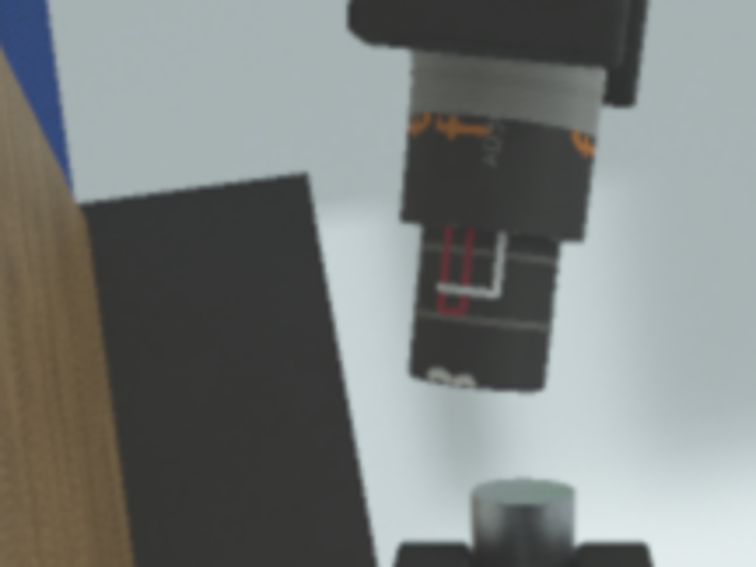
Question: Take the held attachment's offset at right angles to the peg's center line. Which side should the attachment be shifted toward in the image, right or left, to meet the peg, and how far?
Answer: Right, 4.5 mm
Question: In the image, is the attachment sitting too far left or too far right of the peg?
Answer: Left
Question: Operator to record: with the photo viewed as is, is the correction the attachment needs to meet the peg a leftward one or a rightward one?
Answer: Rightward
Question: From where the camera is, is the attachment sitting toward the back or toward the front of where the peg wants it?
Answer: back
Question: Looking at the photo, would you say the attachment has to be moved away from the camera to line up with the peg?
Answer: No
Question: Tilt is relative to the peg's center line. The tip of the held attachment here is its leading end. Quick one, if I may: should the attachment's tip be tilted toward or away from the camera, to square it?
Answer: Away
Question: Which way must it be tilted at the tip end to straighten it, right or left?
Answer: right
